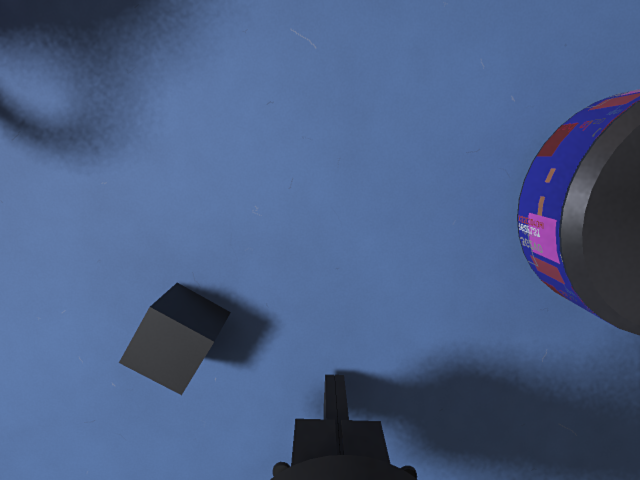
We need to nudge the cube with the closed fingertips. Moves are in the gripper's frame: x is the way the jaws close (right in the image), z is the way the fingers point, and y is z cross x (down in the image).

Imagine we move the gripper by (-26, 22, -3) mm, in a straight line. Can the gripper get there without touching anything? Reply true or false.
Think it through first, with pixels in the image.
Path of the gripper's tip: (333, 392) to (272, 438)
Height above the table: 4 mm to 7 mm
Nothing is in the way.
Answer: true
